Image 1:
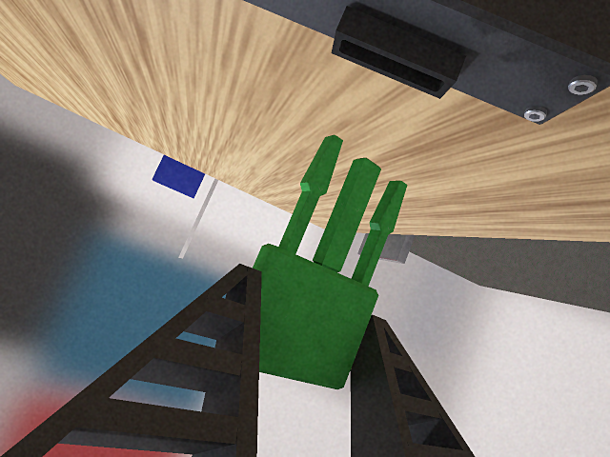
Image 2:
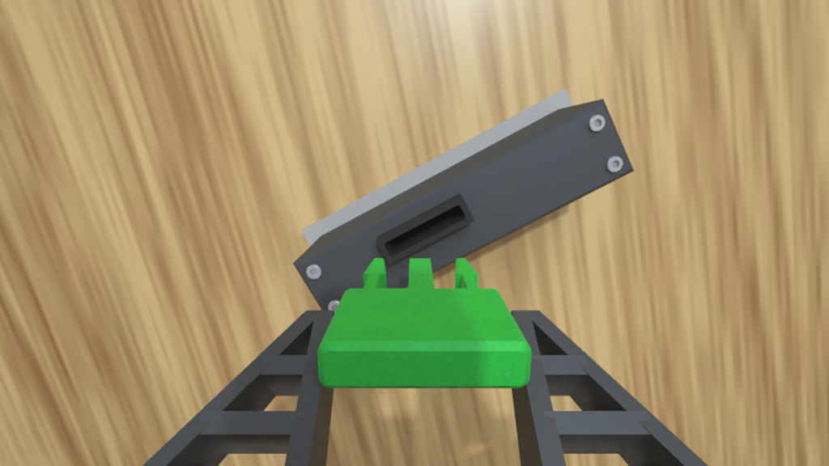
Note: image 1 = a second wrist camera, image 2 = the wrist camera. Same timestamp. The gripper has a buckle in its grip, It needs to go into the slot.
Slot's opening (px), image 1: (390, 66)
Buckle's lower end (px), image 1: (368, 162)
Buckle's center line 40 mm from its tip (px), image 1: (300, 329)
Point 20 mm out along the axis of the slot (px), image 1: (360, 139)
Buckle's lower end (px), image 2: (419, 266)
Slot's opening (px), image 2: (424, 231)
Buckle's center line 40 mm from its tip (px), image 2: (423, 337)
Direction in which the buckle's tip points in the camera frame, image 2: [0.00, -0.20, 0.98]
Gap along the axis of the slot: 25 mm
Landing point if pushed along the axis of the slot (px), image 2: (418, 242)
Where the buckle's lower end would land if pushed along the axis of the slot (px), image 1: (407, 66)

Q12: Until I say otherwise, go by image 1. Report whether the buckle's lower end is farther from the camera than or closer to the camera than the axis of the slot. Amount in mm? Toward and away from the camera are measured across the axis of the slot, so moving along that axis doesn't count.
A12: Closer, 2 mm

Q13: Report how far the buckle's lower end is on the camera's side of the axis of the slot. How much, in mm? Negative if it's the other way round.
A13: 2

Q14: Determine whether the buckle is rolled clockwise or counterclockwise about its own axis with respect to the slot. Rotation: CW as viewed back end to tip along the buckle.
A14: Clockwise

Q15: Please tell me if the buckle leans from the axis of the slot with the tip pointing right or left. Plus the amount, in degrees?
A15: 0°

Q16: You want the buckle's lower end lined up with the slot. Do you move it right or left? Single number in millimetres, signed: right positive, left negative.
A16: -4

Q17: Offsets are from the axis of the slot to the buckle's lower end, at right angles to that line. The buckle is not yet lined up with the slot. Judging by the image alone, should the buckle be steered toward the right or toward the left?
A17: Toward the left

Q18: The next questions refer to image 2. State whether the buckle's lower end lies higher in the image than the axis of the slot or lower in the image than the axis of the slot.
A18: Lower

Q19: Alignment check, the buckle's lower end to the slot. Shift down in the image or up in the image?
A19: Up
